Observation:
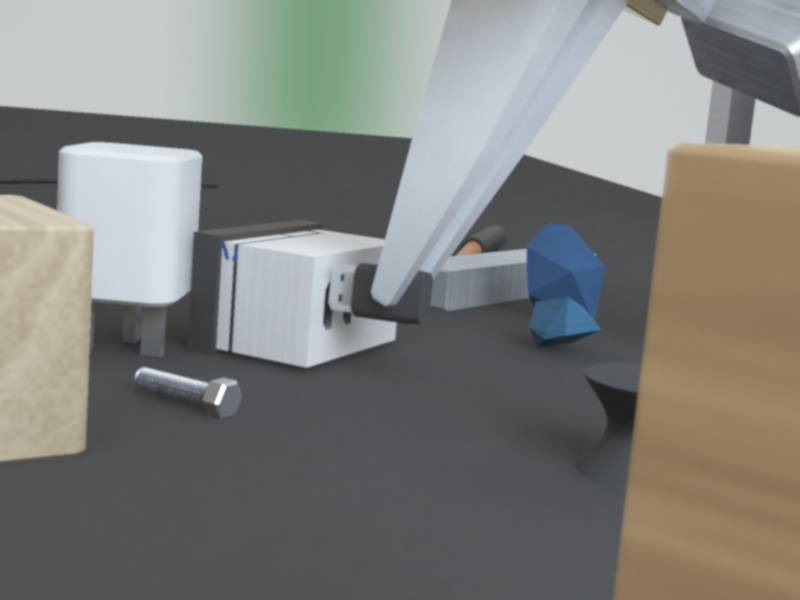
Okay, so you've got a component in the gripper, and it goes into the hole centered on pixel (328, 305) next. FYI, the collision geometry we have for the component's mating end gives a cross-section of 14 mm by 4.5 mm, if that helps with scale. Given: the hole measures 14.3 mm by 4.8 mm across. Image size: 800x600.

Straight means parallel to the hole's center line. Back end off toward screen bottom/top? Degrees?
Toward screen top, 2°
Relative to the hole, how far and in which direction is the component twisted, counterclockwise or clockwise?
It's twisted 7° clockwise.
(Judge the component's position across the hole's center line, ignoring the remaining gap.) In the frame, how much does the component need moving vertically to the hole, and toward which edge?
6.0 mm, toward the bottom edge
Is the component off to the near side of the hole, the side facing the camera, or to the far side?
near
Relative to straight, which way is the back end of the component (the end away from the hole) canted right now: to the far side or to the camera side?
Camera side
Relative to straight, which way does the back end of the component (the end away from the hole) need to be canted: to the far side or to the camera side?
Far side
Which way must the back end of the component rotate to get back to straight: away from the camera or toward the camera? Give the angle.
Away from the camera, 5°
